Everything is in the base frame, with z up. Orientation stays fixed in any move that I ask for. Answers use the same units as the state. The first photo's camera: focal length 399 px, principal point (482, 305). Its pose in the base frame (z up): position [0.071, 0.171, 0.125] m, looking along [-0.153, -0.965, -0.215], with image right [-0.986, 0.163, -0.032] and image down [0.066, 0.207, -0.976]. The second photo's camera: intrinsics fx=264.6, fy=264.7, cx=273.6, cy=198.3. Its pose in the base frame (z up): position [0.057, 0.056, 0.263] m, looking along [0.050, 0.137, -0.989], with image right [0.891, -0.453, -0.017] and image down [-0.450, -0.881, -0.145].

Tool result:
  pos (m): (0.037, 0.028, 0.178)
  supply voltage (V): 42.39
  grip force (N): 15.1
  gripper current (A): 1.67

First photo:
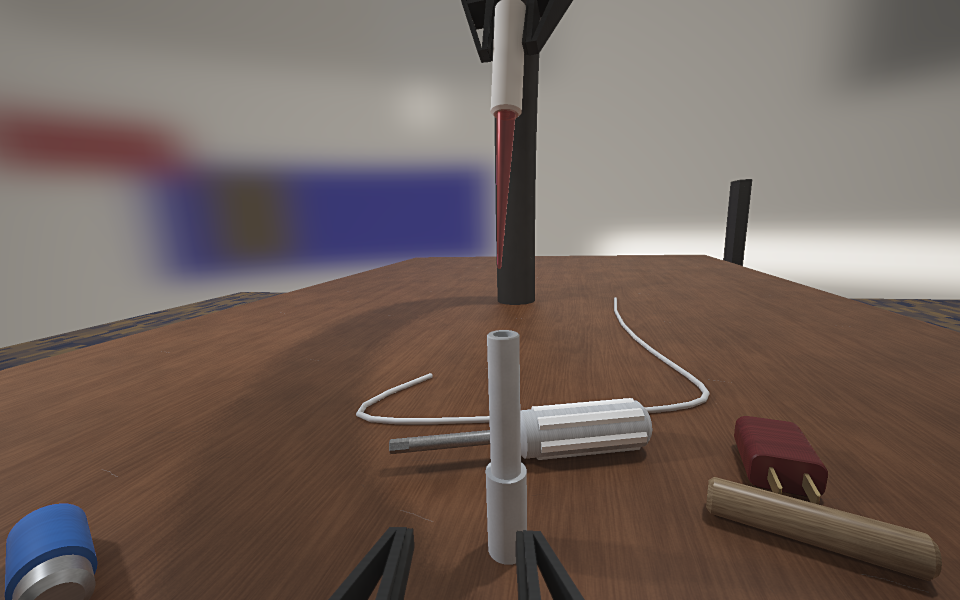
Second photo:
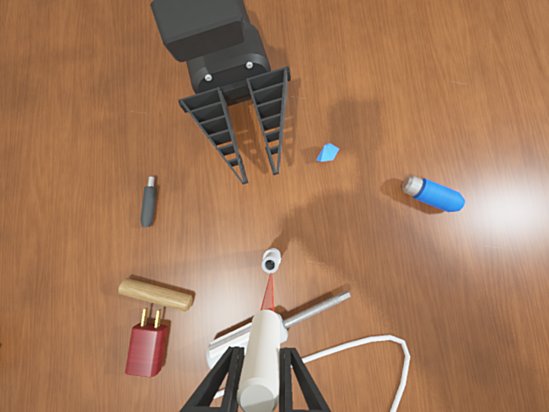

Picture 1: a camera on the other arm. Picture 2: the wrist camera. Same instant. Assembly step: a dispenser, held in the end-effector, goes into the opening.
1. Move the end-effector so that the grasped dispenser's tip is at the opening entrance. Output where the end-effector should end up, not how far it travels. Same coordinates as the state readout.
(0.037, 0.031, 0.156)
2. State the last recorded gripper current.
1.67 A
